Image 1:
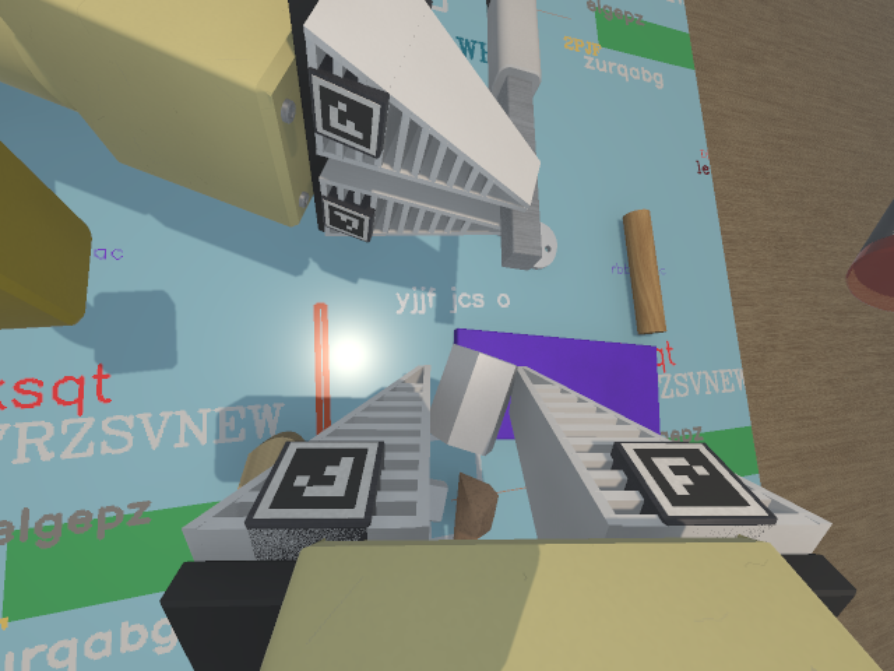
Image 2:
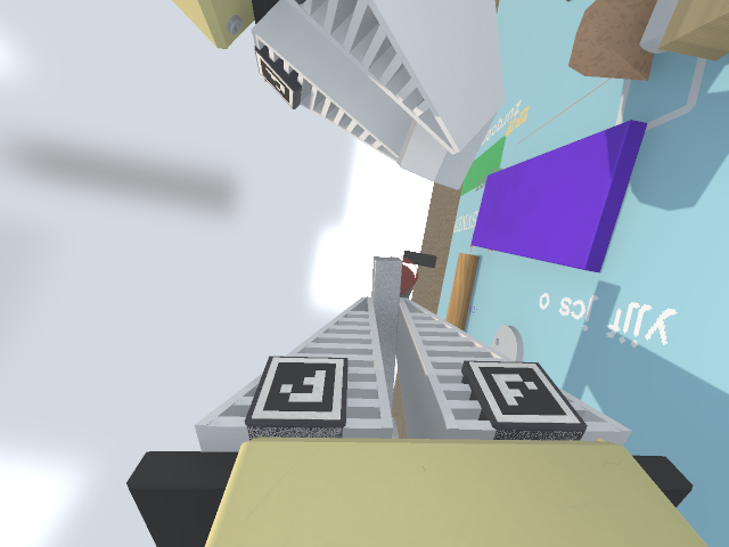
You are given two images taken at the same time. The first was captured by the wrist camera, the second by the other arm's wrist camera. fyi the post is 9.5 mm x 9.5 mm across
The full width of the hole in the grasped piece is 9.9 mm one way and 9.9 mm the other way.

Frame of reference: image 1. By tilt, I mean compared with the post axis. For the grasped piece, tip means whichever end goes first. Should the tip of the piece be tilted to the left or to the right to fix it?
The tip should be tilted to the left.
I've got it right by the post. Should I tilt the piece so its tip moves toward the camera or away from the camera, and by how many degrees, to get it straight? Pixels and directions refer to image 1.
Tip away from the camera, 10°
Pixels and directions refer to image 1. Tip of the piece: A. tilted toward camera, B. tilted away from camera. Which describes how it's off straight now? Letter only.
A
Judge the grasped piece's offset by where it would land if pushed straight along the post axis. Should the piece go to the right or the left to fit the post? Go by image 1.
It should go to the right.
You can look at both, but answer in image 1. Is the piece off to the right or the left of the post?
It's off to the left.
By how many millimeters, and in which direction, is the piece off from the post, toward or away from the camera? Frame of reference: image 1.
6.1 mm away from the camera
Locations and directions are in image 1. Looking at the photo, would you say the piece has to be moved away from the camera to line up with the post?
No
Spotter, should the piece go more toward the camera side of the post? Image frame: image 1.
Yes
